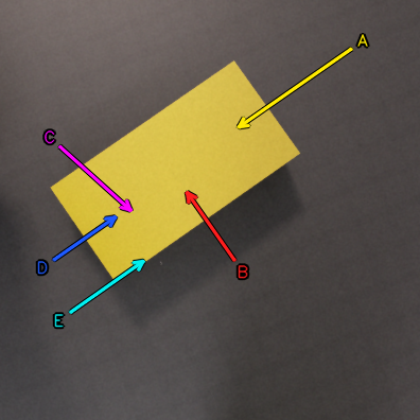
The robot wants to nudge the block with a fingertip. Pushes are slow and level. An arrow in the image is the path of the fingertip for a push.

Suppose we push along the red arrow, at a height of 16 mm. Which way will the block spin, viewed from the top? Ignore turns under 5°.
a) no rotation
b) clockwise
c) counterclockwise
a
